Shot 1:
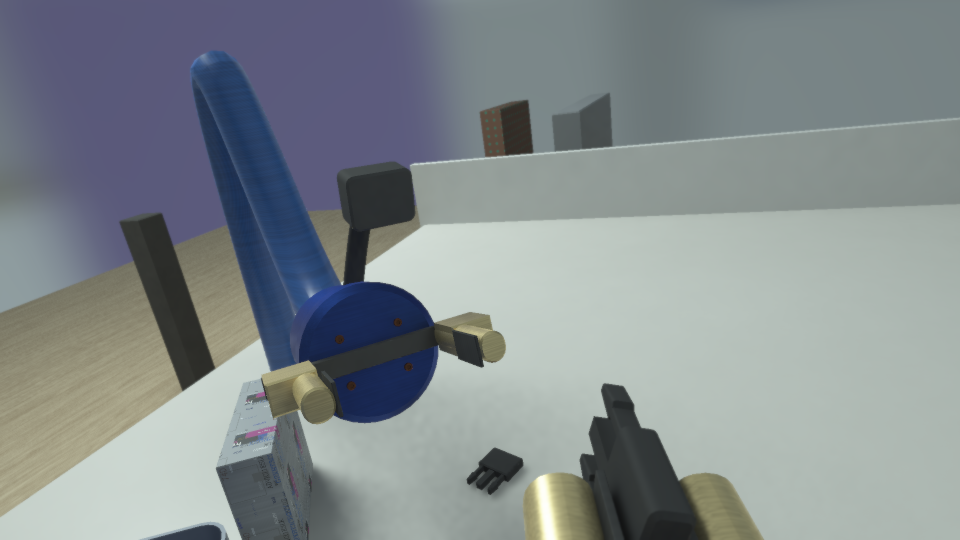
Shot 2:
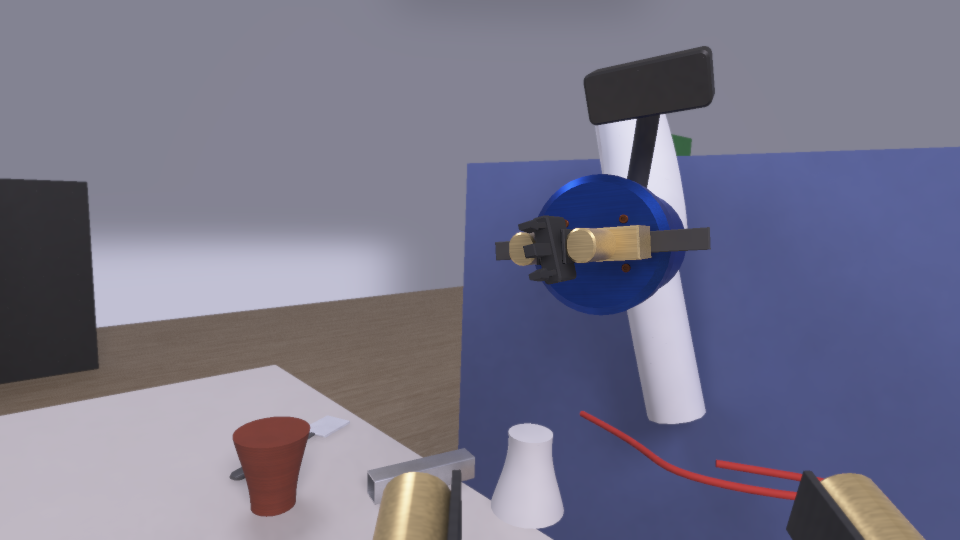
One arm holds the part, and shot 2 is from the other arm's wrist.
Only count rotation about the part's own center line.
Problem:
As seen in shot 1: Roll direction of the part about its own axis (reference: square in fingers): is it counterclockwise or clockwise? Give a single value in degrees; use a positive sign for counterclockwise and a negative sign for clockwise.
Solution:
-10
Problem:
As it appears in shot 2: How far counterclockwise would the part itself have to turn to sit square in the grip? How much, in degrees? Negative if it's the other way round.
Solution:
-10
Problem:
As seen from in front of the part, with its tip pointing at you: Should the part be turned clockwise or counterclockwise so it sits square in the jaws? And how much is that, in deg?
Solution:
10° clockwise
